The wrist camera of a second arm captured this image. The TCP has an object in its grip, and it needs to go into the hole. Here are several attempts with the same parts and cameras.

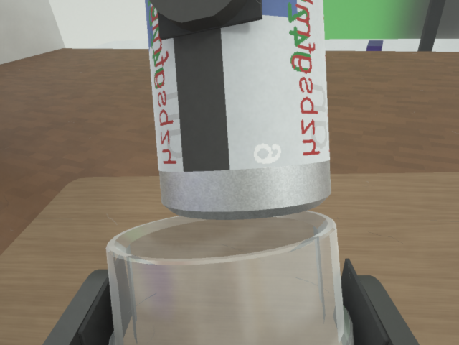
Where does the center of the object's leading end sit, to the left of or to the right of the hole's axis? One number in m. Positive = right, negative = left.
0.0060

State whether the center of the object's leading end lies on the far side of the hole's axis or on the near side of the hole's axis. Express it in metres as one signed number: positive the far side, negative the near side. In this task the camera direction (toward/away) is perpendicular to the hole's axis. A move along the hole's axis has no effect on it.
0.0068
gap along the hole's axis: 0.0039 m

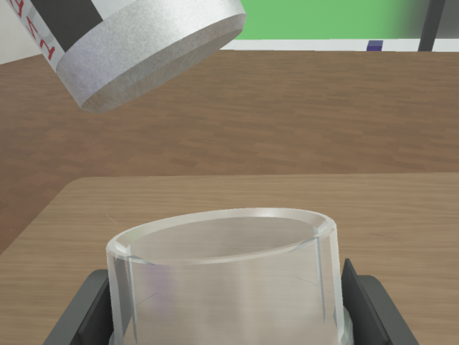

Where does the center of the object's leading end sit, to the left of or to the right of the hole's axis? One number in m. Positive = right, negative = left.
-0.0082
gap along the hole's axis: 0.0349 m

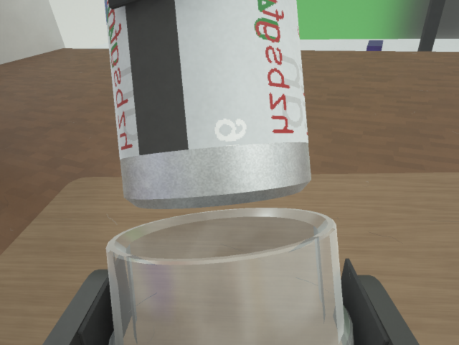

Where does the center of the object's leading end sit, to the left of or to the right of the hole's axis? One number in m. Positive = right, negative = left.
0.0000

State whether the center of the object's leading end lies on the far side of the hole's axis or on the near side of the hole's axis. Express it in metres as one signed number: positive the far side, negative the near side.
0.0000
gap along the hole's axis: 0.0069 m

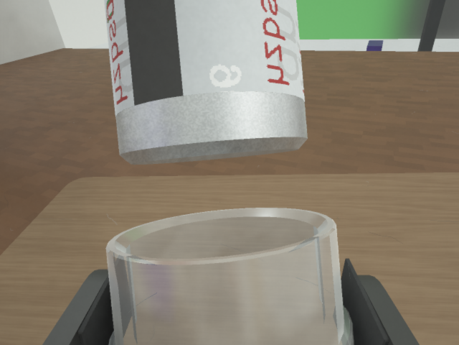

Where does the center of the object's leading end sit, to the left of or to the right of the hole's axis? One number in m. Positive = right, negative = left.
0.0000

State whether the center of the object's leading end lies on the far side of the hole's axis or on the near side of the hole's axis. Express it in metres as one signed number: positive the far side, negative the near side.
0.0000
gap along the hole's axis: 0.0154 m

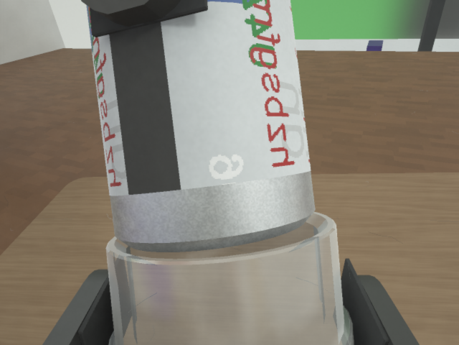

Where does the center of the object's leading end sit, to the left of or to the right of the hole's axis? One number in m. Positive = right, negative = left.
-0.0010

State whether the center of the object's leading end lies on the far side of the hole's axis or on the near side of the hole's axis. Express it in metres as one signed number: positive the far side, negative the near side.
-0.0042
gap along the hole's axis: 0.0008 m

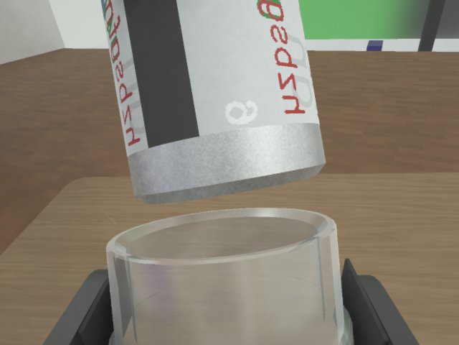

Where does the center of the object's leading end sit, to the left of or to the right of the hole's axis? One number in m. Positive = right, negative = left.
0.0028

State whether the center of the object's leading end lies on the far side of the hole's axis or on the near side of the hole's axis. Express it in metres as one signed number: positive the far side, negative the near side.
-0.0021
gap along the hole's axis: 0.0085 m

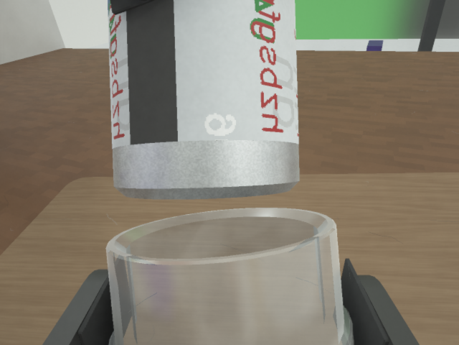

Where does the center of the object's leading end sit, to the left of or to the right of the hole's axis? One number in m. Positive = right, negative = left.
-0.0022

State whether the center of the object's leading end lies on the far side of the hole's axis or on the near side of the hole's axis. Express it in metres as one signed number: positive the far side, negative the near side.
0.0010
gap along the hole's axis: 0.0080 m
